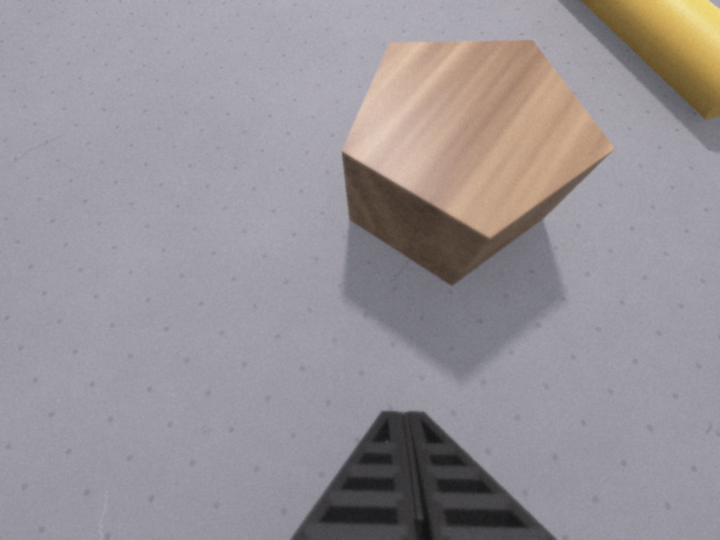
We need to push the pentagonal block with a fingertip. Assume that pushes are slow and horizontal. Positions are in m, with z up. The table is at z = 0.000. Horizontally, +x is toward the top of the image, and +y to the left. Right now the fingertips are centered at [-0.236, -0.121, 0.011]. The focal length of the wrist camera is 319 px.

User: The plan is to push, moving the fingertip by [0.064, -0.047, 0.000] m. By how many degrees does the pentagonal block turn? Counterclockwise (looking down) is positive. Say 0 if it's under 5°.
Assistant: 12
